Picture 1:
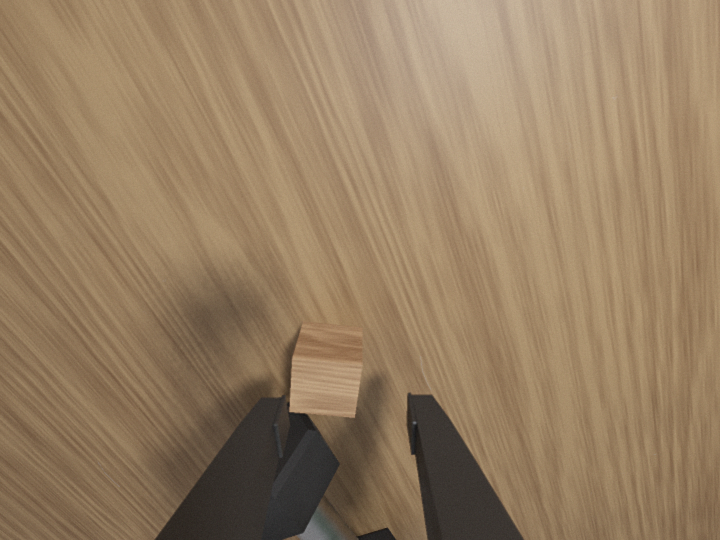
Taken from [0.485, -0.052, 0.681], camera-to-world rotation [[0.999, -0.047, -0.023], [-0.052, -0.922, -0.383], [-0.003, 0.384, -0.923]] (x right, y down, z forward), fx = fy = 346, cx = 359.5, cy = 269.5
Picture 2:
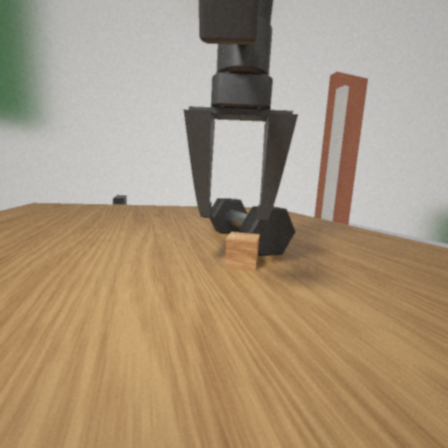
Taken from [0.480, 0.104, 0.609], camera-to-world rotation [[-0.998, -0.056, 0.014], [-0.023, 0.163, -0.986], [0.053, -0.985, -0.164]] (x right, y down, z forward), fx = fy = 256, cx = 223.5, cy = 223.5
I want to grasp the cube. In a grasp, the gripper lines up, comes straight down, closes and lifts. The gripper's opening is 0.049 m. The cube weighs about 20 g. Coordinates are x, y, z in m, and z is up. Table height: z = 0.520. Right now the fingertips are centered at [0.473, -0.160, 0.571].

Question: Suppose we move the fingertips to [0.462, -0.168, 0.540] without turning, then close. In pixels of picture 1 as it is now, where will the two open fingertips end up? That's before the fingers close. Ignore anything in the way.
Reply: [279, 377] and [376, 375]

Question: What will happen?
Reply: It's held firmly, and lifts cleanly.

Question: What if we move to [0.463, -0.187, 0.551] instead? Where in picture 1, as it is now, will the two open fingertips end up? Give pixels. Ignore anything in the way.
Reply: [282, 423] and [380, 421]

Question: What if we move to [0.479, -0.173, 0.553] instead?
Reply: [310, 402] and [413, 400]
